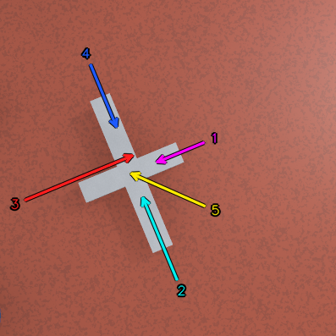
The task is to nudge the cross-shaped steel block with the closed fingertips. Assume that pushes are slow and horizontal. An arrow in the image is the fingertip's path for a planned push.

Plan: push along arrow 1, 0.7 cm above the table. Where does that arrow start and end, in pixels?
From (203, 142) to (157, 161)

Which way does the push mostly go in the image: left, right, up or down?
left

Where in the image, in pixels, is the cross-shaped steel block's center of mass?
(131, 173)

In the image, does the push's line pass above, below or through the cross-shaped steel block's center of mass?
Through it

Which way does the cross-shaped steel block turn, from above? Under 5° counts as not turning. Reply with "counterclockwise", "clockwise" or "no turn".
no turn
